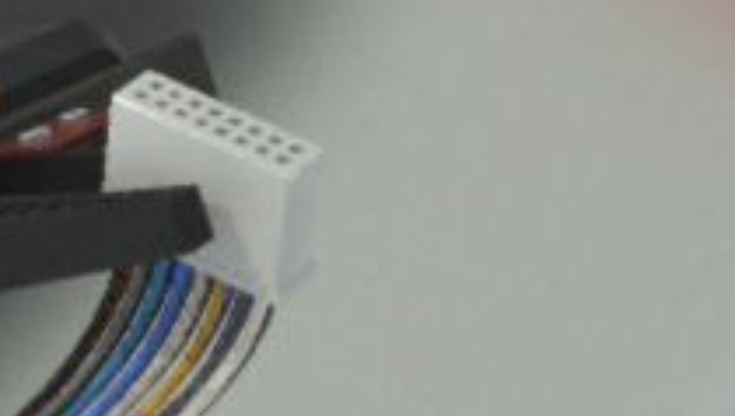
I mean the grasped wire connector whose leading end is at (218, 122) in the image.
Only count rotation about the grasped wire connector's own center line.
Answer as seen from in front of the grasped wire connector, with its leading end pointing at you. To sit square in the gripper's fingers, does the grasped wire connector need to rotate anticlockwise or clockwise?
clockwise

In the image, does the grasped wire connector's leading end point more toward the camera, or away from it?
toward
